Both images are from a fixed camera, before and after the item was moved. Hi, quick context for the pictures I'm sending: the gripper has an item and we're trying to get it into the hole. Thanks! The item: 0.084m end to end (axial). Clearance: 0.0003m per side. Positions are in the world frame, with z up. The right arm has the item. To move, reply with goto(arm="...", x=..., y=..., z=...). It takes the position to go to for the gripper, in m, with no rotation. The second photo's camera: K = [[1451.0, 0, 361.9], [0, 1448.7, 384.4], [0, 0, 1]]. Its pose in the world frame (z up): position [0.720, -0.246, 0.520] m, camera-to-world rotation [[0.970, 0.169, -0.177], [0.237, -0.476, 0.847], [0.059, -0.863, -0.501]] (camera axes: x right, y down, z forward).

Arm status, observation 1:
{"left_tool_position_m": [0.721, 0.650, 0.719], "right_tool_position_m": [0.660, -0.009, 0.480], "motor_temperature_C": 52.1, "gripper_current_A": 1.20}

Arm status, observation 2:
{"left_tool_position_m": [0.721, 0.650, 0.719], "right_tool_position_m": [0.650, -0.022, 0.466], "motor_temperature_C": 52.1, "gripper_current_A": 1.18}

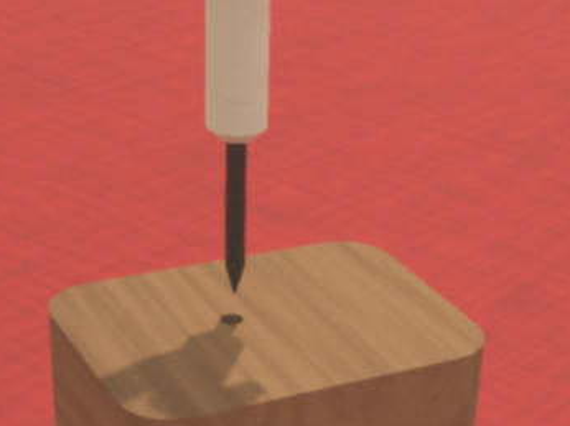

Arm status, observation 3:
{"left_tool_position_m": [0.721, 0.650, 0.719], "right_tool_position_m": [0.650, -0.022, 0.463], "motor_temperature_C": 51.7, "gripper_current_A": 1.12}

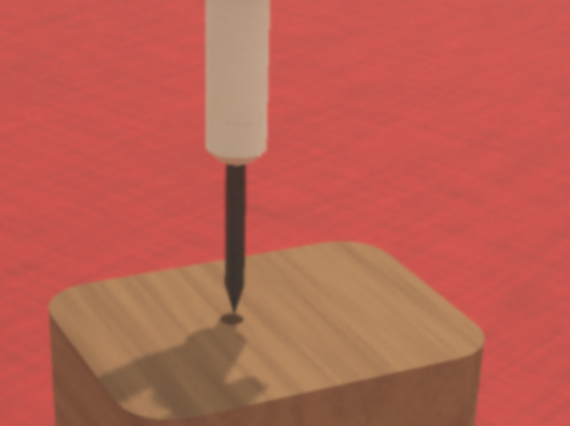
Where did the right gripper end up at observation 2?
[0.650, -0.022, 0.466]
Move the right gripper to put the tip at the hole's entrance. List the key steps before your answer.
Now at [0.650, -0.022, 0.463]
Move by [0.000, -0.003, 0.000]
x: 0.650 + 0.000 = 0.650
y: -0.022 - 0.003 = -0.025
z: 0.463 + 0.000 = 0.463
Final answer: goto(arm="right", x=0.650, y=-0.025, z=0.463)
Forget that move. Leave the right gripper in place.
goto(arm="right", x=0.650, y=-0.022, z=0.463)
